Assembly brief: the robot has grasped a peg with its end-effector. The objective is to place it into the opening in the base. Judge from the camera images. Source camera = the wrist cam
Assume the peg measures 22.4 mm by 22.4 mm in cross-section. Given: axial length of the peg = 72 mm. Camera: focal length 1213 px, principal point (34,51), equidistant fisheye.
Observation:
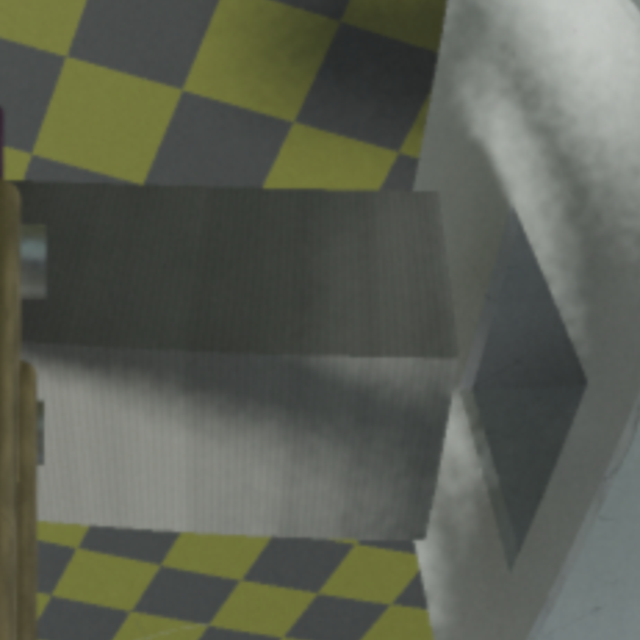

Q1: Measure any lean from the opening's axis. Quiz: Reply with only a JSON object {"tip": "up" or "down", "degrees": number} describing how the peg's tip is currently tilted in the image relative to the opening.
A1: {"tip": "down", "degrees": 1.6}
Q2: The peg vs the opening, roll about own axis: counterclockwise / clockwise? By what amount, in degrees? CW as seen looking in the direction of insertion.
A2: 0.0 deg
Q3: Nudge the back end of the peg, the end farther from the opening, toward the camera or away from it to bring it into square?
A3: Toward the camera
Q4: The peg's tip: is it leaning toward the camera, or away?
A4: toward
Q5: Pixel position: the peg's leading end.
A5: (434,365)
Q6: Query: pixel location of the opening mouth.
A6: (514,386)
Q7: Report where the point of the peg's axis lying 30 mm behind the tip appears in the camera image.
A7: (103,353)
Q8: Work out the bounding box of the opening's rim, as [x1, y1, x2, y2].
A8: [462, 214, 581, 559]
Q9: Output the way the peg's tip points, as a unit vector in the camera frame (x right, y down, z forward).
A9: [0.98, 0.01, -0.22]
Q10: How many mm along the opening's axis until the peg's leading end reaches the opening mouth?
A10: 8.3 mm
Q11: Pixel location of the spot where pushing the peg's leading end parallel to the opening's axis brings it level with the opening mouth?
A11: (520,363)
